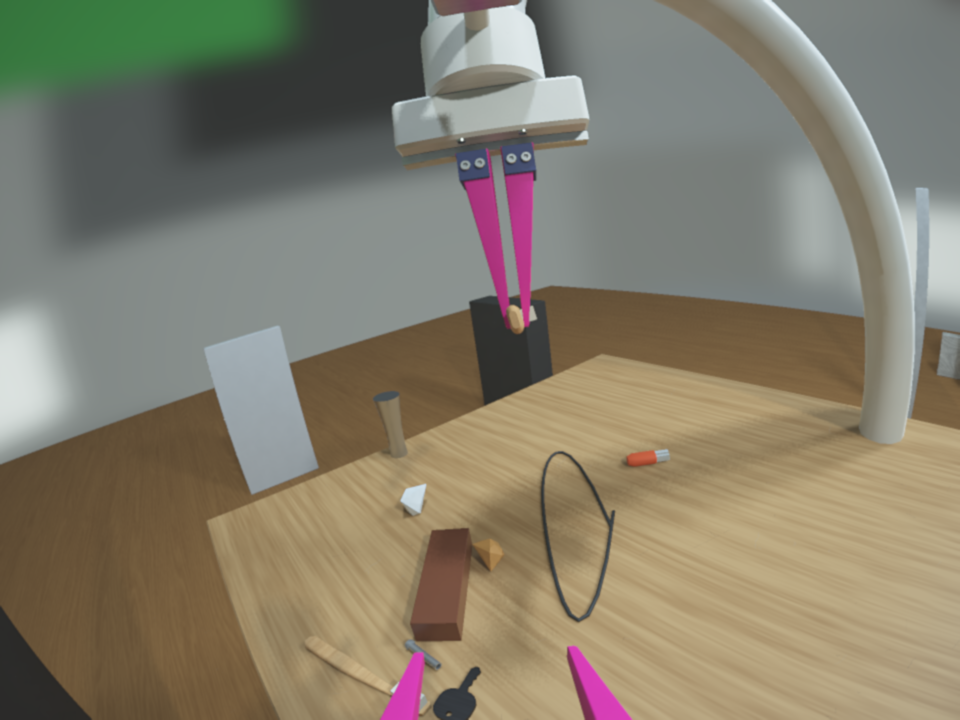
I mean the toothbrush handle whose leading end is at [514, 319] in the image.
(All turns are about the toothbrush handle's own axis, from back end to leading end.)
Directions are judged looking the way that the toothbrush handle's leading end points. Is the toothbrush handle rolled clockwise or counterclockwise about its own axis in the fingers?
Clockwise

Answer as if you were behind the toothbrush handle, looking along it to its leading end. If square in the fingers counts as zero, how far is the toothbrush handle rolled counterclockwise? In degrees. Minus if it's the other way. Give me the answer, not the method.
-11

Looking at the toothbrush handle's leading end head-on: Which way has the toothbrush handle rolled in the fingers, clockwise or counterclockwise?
Counterclockwise
